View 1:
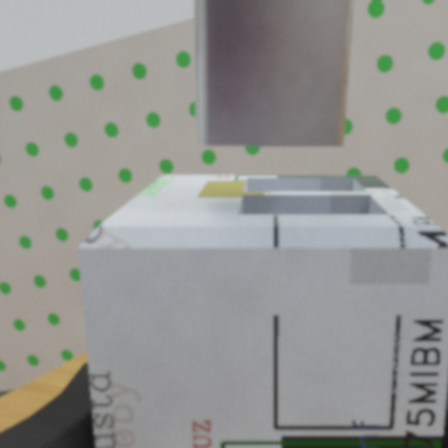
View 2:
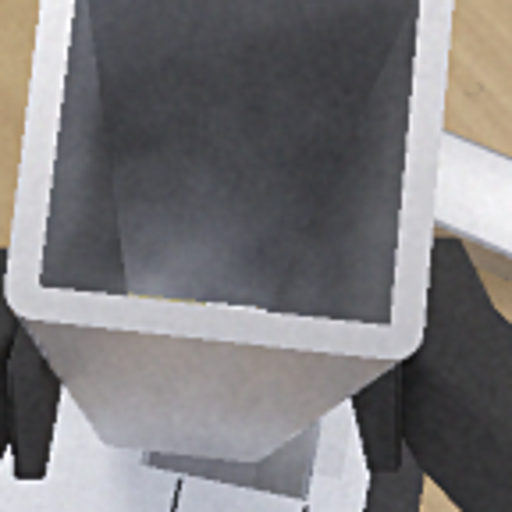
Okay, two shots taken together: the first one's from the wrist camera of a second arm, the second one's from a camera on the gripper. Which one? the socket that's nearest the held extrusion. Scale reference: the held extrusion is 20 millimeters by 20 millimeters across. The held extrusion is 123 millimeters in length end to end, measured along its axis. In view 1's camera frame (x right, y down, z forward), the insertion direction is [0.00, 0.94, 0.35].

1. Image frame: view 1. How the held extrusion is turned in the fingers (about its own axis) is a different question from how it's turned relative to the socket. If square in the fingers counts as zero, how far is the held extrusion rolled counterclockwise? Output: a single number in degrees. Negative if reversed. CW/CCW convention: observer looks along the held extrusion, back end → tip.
-8

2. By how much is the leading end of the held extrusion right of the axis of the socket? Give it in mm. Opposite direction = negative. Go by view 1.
-6.7

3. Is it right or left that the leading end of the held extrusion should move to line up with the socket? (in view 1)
Right

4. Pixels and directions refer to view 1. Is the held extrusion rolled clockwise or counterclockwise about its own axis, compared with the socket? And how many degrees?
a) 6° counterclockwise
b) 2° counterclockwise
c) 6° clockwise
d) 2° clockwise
a

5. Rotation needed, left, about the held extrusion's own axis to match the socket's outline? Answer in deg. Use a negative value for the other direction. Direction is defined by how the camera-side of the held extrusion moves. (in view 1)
6

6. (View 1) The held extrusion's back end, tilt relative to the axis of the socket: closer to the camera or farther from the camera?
Closer

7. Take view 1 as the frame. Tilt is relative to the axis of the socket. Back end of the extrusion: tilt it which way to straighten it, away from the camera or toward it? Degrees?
Away from the camera, 7°

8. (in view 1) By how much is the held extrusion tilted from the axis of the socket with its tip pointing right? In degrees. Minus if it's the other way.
-2

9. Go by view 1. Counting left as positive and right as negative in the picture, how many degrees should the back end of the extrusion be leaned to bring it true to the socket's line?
2°

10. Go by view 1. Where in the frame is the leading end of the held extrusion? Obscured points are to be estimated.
(265, 132)

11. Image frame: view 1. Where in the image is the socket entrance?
(309, 203)

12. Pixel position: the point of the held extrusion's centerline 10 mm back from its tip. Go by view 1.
(267, 58)

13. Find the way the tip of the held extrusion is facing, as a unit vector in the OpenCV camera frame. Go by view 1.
[-0.03, 0.88, 0.47]

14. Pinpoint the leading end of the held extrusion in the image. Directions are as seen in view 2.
(189, 370)

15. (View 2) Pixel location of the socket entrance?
(240, 401)

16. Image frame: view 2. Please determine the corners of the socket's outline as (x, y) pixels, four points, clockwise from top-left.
(176, 304), (338, 339), (306, 501), (140, 464)

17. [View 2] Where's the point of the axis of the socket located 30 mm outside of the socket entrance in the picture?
(253, 343)

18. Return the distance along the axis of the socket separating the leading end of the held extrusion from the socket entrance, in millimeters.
10.3

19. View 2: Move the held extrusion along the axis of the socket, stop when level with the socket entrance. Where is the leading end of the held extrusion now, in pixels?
(188, 389)

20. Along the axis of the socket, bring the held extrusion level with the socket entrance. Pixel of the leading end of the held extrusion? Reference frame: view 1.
(265, 203)

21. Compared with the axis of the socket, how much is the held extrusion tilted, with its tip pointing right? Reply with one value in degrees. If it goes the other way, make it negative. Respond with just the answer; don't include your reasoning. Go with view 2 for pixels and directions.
0

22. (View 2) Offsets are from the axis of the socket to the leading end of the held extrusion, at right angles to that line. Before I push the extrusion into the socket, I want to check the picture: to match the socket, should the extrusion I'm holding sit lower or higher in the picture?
lower

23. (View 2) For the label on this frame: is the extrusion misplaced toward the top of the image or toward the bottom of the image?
Top
